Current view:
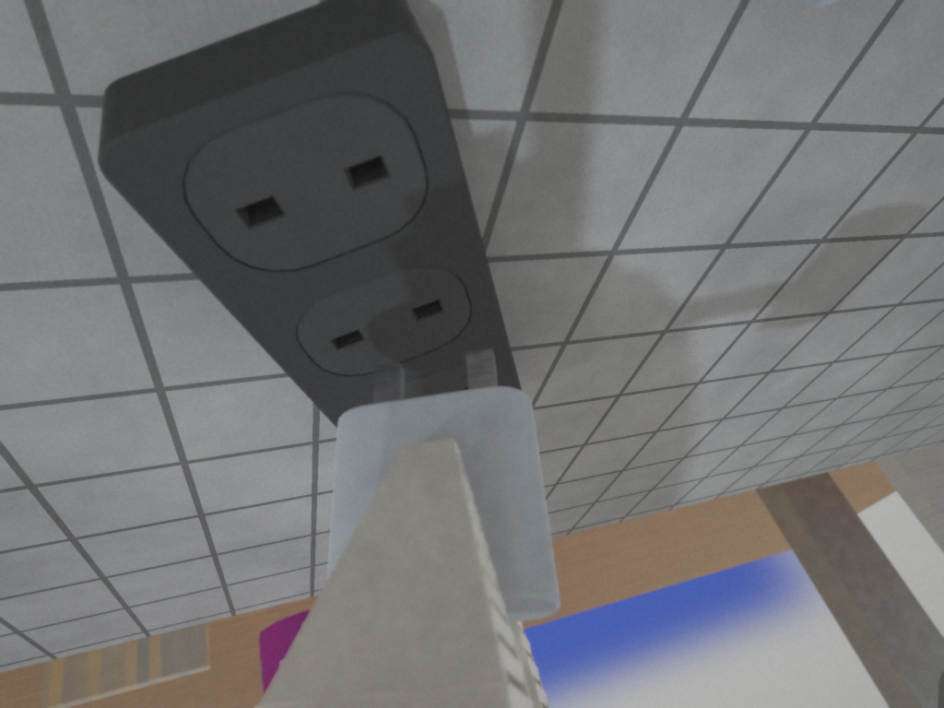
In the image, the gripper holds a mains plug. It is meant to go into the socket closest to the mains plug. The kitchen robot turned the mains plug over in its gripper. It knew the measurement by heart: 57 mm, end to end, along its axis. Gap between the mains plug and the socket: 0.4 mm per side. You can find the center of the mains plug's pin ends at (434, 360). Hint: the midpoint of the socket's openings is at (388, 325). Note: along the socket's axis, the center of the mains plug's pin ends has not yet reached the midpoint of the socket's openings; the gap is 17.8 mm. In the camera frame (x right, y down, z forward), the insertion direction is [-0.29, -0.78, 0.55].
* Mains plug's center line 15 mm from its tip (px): (436, 416)
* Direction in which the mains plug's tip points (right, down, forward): [-0.07, -0.82, 0.57]
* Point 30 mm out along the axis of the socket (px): (416, 423)
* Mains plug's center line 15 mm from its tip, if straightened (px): (452, 413)
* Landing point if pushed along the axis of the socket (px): (416, 305)

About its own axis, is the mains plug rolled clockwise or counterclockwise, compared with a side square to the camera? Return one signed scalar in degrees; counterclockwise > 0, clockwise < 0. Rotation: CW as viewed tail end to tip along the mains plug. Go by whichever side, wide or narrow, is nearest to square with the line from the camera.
12

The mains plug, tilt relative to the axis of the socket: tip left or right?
Right

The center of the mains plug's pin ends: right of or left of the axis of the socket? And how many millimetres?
Right, 8.4 mm

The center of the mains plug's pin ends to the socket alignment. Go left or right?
Left

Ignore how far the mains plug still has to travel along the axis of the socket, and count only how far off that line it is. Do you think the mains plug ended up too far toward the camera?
Yes

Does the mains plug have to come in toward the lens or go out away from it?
out
